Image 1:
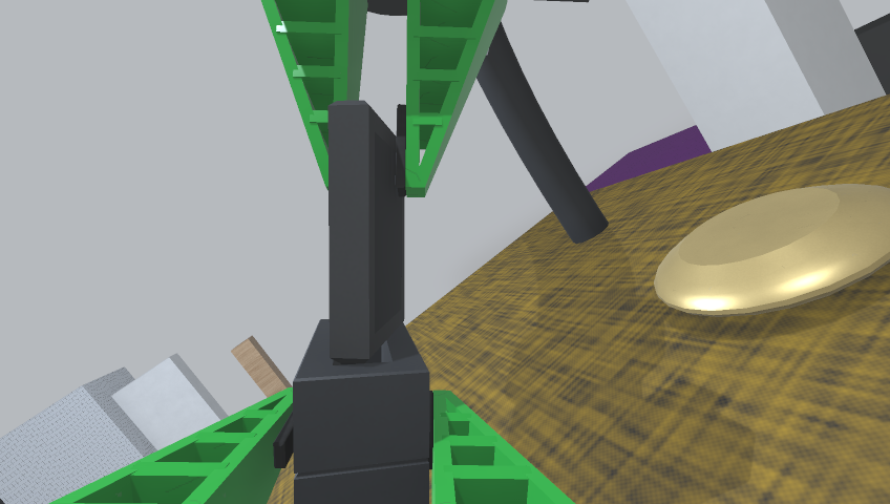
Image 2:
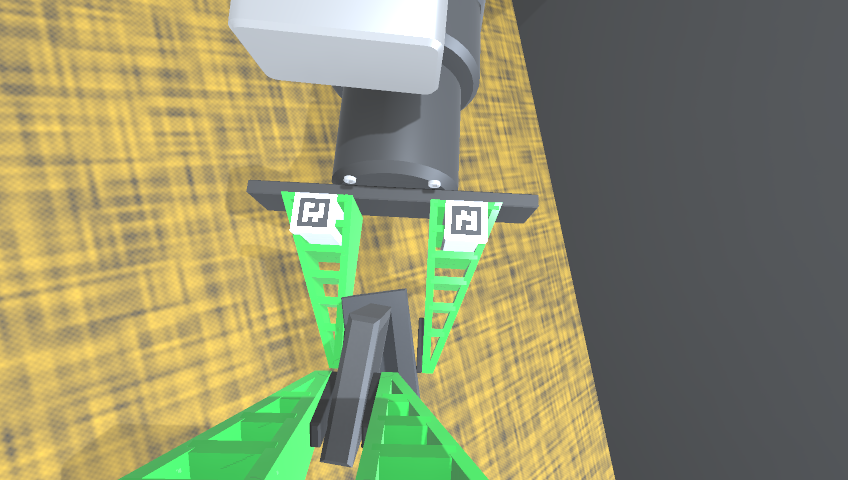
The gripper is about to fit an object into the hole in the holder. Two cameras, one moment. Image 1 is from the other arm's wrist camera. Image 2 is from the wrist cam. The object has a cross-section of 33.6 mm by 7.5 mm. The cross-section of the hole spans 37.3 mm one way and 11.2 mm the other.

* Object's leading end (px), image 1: (373, 341)
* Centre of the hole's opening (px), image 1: (361, 338)
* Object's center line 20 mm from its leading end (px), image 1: (373, 252)
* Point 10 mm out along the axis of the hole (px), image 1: (361, 296)
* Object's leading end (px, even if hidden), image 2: (372, 352)
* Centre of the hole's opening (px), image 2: (381, 363)
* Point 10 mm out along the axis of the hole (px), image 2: (378, 369)
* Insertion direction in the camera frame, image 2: [-0.03, 0.11, 0.99]
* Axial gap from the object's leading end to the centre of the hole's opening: 0.4 mm
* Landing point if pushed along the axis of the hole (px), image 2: (372, 351)
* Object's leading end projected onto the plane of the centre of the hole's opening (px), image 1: (373, 342)
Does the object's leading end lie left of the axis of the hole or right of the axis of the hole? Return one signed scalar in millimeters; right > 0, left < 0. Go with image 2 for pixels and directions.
-3.1
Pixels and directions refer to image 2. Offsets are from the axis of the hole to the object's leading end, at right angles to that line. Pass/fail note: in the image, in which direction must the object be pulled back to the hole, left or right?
Right
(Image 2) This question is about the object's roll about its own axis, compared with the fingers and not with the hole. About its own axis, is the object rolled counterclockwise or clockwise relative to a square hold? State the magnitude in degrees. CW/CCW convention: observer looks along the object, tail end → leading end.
8 deg clockwise
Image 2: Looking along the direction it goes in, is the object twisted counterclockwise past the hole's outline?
No.
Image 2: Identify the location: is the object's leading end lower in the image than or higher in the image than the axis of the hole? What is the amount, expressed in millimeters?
3.9 mm higher
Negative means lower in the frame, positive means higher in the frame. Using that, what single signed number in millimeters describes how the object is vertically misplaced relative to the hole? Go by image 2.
+3.9 mm
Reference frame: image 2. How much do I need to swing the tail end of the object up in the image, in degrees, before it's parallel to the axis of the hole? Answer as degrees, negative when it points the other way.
0
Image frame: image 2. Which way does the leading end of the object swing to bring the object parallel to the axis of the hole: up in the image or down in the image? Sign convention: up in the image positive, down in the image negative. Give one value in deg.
0
